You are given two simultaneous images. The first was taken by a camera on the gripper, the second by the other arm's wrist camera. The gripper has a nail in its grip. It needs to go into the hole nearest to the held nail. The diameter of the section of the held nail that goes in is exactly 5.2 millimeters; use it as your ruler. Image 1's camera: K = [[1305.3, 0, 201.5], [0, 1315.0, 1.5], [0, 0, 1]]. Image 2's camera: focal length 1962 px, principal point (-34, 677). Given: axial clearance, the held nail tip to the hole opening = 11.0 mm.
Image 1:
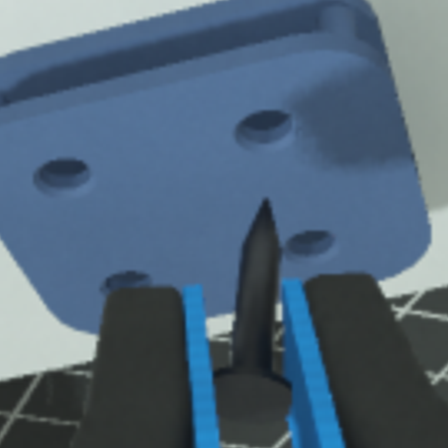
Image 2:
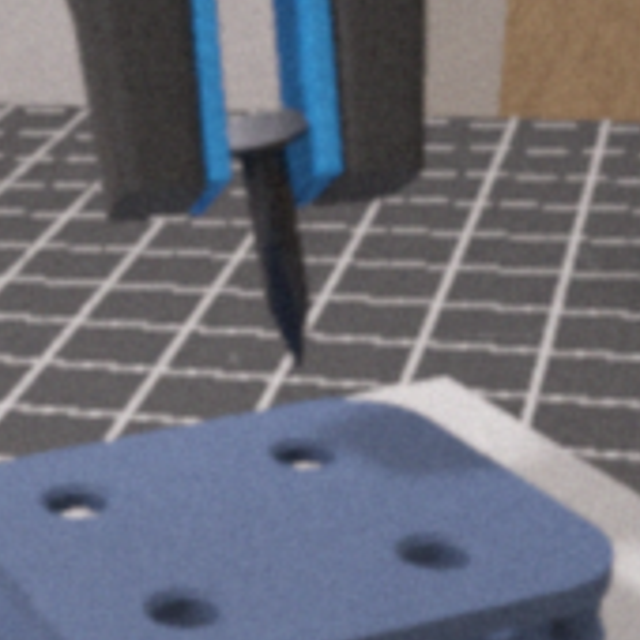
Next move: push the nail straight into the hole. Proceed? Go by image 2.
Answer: No. Swing the nail's back end 10° right and 3° farther from the camera, pivoting on its leading end. Shift the nail 0.11 cm right. Then guide it straight in.
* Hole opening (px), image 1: (266, 131)
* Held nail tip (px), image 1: (266, 199)
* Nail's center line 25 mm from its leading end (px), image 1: (249, 374)
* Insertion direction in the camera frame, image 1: [-0.07, -0.70, 0.71]
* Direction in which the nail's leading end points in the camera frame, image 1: [0.11, -0.70, 0.70]
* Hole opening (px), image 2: (305, 452)
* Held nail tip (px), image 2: (298, 366)
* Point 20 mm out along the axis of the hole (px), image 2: (310, 289)
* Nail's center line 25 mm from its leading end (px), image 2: (263, 157)
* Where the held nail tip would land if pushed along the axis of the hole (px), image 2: (296, 453)
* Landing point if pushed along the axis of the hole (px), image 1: (257, 133)
